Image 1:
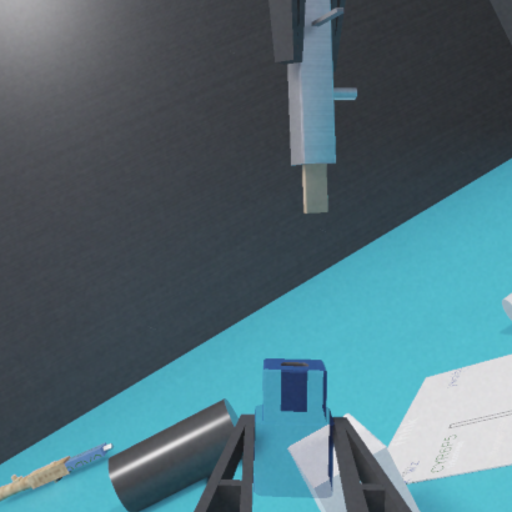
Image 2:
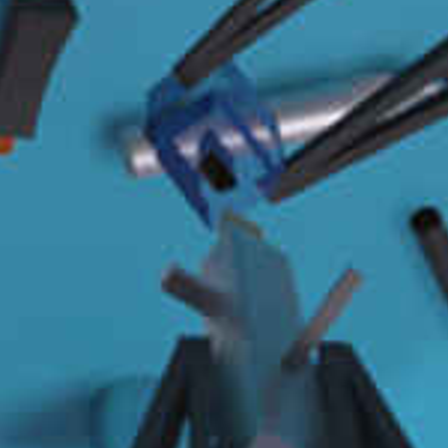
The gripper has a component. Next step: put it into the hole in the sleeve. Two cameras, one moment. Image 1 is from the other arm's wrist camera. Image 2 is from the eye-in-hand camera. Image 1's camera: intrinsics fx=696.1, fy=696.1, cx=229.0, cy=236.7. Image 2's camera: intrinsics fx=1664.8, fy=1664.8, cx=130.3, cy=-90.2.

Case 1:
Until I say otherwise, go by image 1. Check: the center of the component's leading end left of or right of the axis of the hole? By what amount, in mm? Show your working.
Leading end at (315, 212), hole at (294, 364)
Gap along the axis ≈ 29.9 mm
Pushed straight in, it lands at (311, 370)
Its miss has a component of 17.5 px right
Scale that way ≈ 5.21 px/mm
Offset = 17.5 / 5.21 = 3.4 mm
Final answer: 3.4 mm right
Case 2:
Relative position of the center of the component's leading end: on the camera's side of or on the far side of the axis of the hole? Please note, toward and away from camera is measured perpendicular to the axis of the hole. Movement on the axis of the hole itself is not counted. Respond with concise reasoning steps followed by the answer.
Image 1: leading end at (315, 212), hole at (294, 364)
Image 2: leading end at (238, 224), hole at (216, 173)
Let g be the gap along the axis, d the offset away from image 1's camera, and s the offset to the right in image 1
s ≈ 3.4 mm
In image 1 it looks 28.0 mm out along the axis: 0.97 g + 0.24 d = 28.0
In image 2 it looks 1.9 mm across the axis (right is positive): -0.87 d - 0.49 s = 1.9
Solving: g = 29.9 mm, d = -4.1 mm
Final answer: camera's side
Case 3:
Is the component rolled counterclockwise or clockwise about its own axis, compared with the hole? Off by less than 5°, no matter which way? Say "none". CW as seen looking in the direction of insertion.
counterclockwise
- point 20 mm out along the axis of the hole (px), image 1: (296, 262)
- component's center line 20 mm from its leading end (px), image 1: (311, 104)
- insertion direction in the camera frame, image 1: [-0.01, 1.00, 0.06]
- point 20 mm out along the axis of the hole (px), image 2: (219, 236)
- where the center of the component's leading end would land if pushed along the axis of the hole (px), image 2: (230, 131)
